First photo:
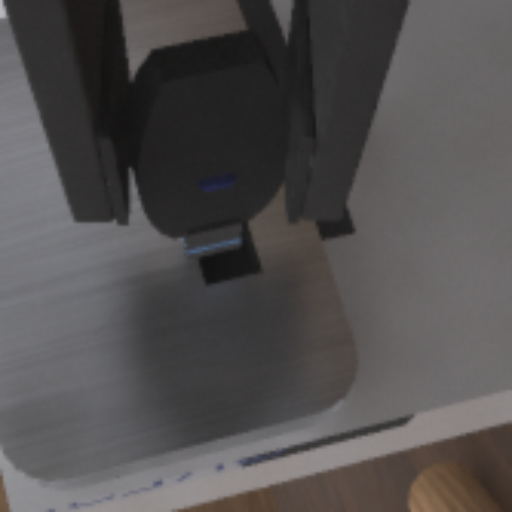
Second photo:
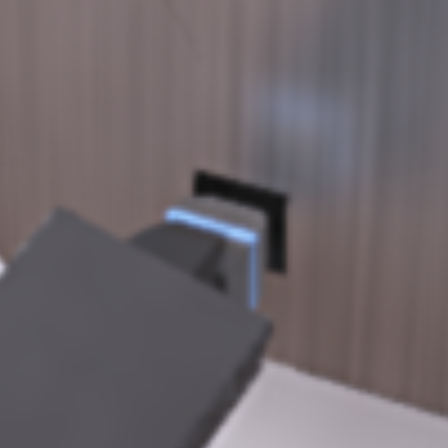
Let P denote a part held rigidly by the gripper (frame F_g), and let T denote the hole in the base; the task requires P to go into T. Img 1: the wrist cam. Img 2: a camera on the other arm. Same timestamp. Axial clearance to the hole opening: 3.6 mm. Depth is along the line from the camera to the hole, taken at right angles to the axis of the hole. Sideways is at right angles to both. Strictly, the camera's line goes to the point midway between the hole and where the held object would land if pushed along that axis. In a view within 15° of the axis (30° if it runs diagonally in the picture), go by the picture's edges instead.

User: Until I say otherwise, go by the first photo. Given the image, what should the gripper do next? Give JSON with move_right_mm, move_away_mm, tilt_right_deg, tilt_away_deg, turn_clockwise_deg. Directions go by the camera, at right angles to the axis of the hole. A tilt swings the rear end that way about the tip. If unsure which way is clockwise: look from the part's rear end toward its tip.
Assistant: {"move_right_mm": 2.5, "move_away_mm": -0.5, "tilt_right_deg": -1, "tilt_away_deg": 0, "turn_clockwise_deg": 0}
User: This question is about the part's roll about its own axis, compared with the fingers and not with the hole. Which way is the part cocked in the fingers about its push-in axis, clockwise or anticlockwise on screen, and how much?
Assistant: anticlockwise, 14°
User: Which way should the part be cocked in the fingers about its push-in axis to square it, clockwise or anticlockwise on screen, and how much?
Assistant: clockwise, 14°
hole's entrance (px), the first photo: (226, 252)
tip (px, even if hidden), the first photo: (206, 237)
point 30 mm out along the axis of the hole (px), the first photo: (230, 129)
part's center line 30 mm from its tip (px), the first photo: (207, 104)
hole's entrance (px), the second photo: (239, 222)
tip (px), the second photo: (235, 229)
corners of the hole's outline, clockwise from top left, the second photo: (193, 168), (288, 194), (285, 276), (193, 248)
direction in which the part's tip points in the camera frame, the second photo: [0.50, -0.47, 0.73]
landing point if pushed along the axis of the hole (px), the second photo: (255, 201)
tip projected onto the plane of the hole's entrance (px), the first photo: (206, 248)
